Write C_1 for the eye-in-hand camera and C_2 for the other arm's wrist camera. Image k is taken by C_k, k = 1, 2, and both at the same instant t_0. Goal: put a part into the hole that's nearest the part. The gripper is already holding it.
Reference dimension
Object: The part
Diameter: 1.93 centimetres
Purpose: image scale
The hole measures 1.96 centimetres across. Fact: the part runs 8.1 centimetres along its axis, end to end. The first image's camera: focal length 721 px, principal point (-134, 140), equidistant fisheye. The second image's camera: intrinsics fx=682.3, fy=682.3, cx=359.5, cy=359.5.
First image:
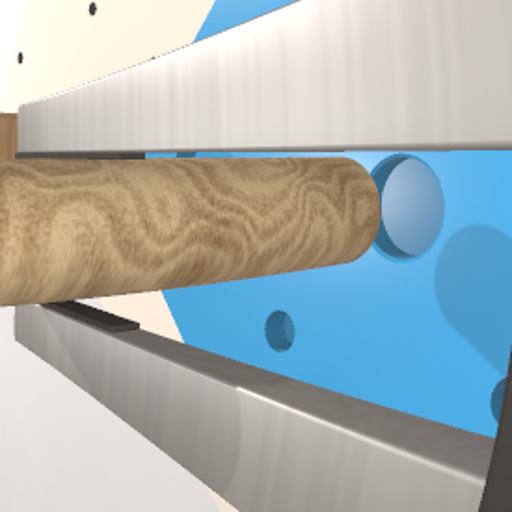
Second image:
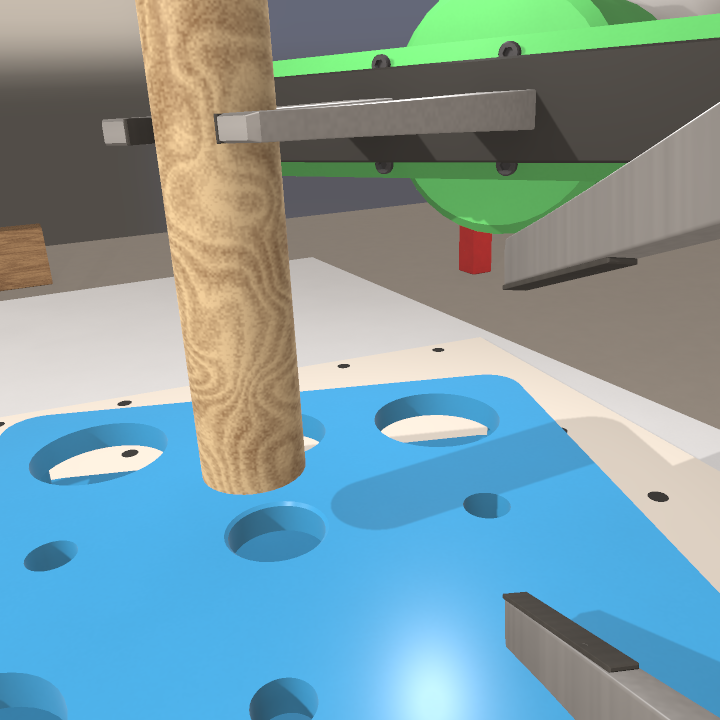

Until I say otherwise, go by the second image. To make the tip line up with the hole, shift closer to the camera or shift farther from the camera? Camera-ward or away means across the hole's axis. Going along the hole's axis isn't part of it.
farther
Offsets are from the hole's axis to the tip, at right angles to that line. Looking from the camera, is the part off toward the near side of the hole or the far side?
Near side
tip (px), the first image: (339, 210)
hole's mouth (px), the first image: (401, 208)
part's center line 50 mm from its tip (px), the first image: (124, 226)
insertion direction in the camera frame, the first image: [0.97, 0.00, 0.25]
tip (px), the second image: (254, 467)
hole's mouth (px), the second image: (276, 529)
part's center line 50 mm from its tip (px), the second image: (224, 197)
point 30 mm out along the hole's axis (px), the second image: (263, 391)
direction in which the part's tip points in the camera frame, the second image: [0.05, 0.94, 0.34]
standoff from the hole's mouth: 16 mm
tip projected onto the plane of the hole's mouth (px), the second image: (262, 538)
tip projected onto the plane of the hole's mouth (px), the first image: (385, 205)
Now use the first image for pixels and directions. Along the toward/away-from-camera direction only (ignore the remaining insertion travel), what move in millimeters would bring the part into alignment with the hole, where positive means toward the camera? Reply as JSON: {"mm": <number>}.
{"mm": 4}
